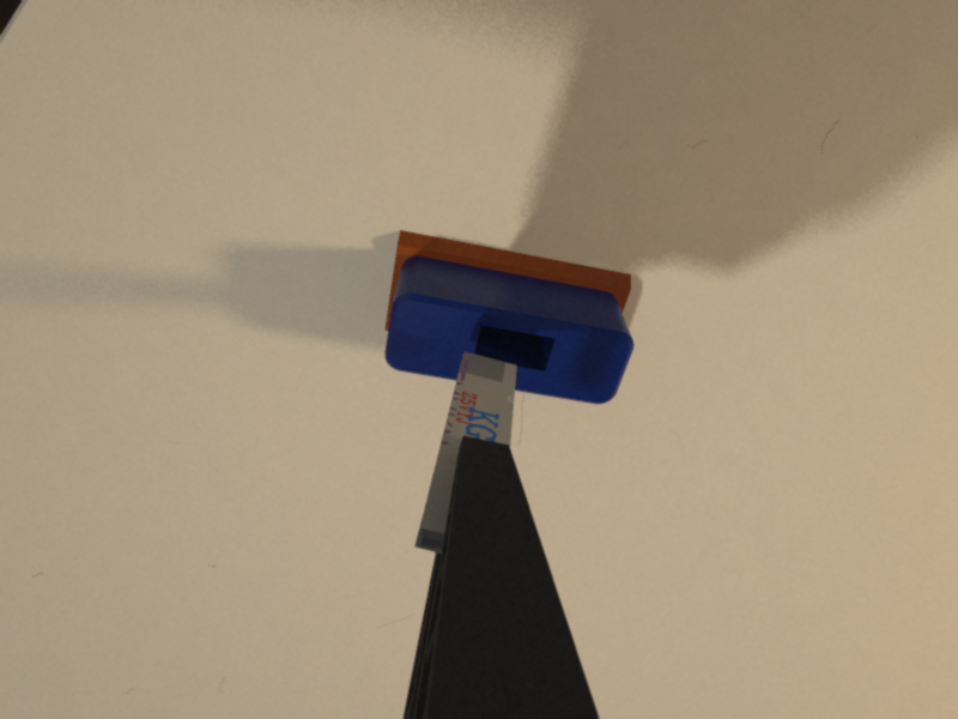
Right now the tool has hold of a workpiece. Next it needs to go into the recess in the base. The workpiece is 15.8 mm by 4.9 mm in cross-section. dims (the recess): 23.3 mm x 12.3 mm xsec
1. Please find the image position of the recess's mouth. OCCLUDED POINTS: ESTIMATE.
(513, 348)
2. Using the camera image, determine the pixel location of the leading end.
(488, 364)
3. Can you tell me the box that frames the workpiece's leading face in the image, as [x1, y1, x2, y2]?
[464, 353, 513, 374]
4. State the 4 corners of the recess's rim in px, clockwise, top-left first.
(481, 325), (555, 338), (545, 371), (473, 359)
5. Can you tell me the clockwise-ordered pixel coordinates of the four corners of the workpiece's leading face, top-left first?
(466, 353), (513, 366), (510, 374), (464, 362)
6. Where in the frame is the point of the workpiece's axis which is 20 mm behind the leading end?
(483, 397)
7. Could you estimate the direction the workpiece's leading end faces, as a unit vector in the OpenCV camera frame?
[0.09, -0.44, 0.89]
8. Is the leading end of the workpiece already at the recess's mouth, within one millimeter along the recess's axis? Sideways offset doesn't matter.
No
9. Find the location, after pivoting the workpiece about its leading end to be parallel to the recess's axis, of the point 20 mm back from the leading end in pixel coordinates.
(489, 404)
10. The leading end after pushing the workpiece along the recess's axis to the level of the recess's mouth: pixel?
(488, 344)
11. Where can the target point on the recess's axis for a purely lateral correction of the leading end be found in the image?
(515, 368)
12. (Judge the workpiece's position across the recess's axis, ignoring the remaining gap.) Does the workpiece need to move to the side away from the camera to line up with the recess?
Yes
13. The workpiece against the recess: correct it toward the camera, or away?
away
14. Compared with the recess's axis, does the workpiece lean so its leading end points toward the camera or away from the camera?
Away
